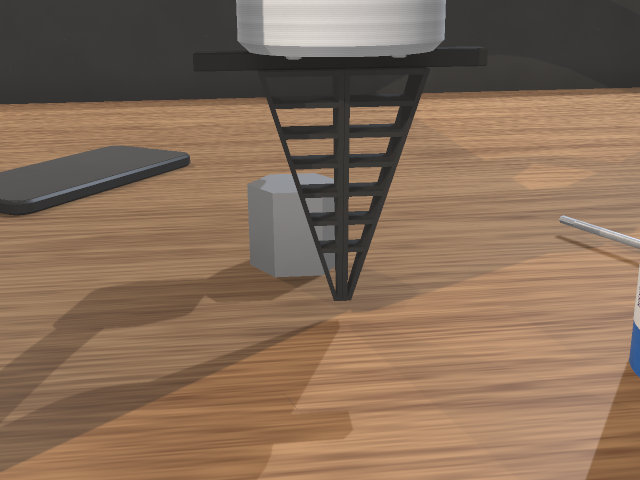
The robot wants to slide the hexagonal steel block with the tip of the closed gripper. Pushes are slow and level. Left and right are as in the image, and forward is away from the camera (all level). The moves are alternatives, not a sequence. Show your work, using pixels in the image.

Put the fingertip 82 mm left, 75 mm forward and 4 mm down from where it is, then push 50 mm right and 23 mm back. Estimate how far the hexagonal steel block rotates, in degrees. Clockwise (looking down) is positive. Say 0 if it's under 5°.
Center of mass: (295, 223)
Path: (160, 247) to (265, 262)
Looking along the push, its line passes 16 mm right of the center of mass.
Pushing on the right turns it counterclockwise.
Answer: -35

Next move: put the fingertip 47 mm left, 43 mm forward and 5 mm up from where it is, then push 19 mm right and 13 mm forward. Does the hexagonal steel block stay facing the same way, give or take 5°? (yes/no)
Center of mass: (295, 223)
Path: (226, 250) to (273, 240)
The line of the push goes through the center of mass.
That leaves almost no lever to turn it.
Answer: yes

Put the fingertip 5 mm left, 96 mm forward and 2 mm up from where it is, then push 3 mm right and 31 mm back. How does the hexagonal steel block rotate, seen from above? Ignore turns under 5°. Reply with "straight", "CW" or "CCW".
Center of mass: (295, 223)
Path: (325, 221) to (332, 240)
Looking along the push, its line passes 16 mm left of the center of mass.
Pushing on the left turns it clockwise.
Answer: CW
